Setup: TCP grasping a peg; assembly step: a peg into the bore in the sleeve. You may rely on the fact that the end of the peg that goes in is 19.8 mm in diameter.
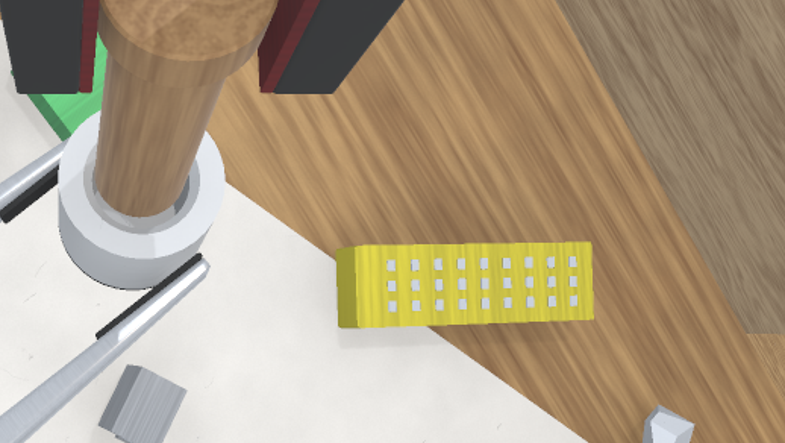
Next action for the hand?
It's lined up and straight, so push it straight in.
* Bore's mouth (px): x=141, y=178
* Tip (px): x=139, y=174
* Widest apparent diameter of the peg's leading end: 91 px
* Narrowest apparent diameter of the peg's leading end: 85 px
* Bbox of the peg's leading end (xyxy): [94, 131, 185, 217]
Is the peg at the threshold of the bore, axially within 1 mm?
Yes
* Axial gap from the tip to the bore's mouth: 0.7 mm
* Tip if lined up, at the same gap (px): x=141, y=177
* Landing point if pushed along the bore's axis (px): x=139, y=175
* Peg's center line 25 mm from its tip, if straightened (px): x=151, y=126
